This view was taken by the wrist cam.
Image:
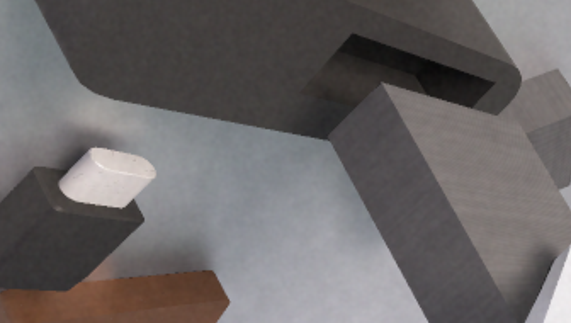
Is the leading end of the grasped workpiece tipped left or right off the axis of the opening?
Right
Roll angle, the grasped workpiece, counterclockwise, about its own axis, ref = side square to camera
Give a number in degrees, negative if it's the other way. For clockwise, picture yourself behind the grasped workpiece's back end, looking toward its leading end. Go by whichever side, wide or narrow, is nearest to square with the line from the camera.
30
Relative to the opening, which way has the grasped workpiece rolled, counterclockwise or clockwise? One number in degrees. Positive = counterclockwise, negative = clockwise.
0
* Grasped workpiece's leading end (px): (431, 128)
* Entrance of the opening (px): (406, 87)
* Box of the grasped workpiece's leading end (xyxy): [326, 82, 518, 164]
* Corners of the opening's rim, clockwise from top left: (352, 33), (496, 83), (449, 130), (298, 93)
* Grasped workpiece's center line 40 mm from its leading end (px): (519, 282)
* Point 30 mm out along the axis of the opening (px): (474, 195)
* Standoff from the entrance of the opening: 11.3 mm
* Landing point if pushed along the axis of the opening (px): (406, 88)
